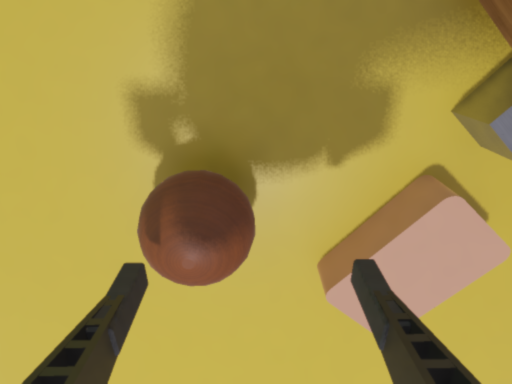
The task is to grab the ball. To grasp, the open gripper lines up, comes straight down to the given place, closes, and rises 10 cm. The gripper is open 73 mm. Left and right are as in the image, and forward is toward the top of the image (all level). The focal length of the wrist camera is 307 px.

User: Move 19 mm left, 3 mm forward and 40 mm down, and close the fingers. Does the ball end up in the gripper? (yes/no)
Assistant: yes

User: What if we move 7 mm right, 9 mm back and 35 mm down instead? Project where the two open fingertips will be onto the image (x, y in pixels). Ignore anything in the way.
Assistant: [187, 236] and [341, 234]

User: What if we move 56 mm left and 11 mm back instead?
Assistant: [0, 299] and [198, 295]
